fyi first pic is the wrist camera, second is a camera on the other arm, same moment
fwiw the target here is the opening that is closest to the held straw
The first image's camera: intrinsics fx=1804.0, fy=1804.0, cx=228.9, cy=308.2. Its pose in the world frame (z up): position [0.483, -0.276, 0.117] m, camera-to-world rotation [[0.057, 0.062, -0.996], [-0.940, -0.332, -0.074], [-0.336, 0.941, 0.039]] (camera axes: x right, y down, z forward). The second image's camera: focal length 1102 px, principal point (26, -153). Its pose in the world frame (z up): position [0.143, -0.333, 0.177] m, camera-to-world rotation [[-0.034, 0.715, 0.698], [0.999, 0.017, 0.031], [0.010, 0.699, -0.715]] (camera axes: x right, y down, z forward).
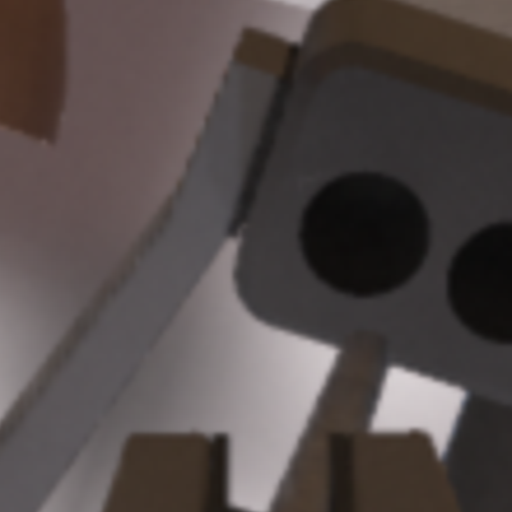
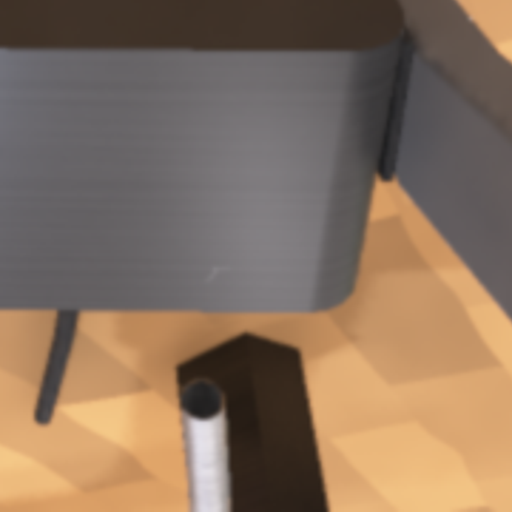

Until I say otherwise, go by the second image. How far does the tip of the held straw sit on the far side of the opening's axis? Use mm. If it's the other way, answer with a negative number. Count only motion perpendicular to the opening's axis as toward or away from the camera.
-5.0
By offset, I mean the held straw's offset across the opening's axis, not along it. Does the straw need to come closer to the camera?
No.
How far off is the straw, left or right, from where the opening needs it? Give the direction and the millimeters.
0.8 mm left
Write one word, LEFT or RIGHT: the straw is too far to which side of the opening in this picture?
LEFT
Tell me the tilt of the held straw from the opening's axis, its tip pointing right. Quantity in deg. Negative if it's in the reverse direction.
-6
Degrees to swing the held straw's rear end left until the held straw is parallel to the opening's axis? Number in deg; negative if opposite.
+6
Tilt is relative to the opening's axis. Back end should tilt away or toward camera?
toward
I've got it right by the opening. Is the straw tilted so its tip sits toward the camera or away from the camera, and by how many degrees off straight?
Tip toward the camera, 6°
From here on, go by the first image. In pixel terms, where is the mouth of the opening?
(364, 235)
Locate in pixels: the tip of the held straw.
(365, 356)
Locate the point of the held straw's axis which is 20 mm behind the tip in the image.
(344, 410)
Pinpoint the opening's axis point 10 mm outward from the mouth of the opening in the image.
(364, 261)
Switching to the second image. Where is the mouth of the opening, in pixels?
(227, 222)
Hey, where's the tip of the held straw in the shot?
(202, 399)
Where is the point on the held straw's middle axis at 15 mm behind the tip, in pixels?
(206, 464)
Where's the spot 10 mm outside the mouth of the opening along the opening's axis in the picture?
(221, 280)
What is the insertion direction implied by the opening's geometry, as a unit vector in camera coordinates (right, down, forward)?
[0.00, -0.89, -0.45]
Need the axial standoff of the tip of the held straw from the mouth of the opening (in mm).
26.5
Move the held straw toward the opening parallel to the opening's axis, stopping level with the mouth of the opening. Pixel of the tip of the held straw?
(217, 252)
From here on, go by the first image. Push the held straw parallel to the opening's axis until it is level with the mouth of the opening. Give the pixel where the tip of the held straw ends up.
(367, 276)
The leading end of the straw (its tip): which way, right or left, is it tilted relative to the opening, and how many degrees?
Right, 5°
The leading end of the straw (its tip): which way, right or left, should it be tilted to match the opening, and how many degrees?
Left, 5°
